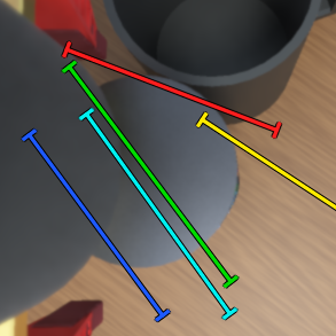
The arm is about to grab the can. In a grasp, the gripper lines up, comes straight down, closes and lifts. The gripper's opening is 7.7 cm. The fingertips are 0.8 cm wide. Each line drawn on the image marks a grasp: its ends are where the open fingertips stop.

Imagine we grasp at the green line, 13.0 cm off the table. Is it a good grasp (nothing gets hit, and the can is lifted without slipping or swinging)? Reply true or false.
true
